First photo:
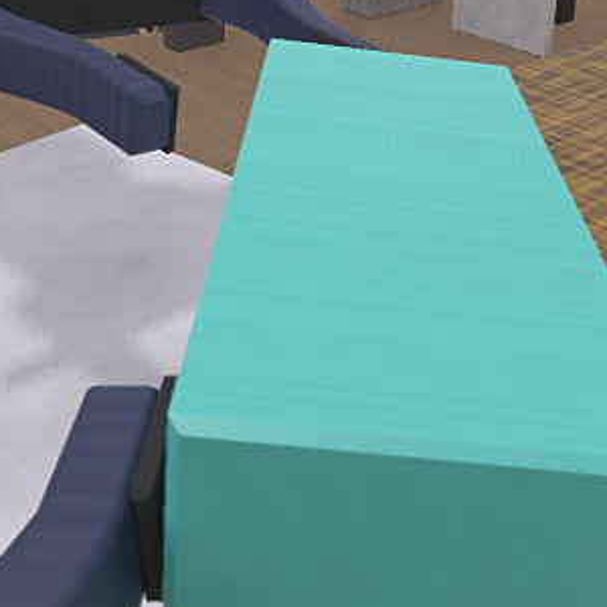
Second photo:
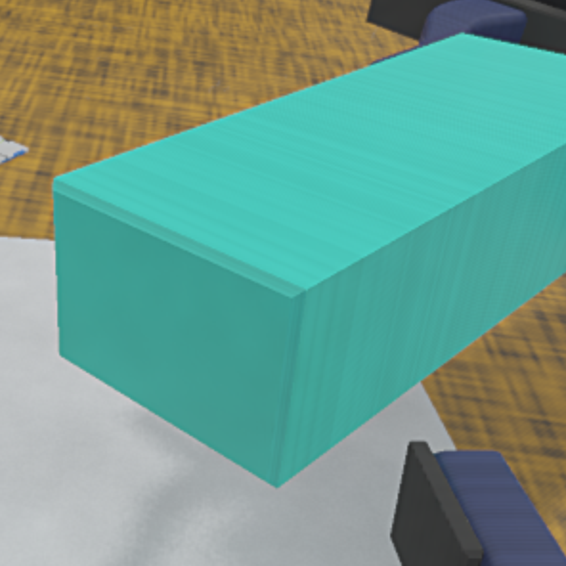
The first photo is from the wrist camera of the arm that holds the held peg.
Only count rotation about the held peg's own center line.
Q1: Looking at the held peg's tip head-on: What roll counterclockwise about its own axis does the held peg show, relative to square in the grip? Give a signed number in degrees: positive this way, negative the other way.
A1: 7

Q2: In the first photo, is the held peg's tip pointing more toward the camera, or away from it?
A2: away

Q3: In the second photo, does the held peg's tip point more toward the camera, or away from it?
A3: toward

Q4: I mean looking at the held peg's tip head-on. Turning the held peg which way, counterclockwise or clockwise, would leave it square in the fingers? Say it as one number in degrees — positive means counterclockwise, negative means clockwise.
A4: -7

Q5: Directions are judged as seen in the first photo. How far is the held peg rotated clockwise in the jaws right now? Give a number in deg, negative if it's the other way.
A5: 7
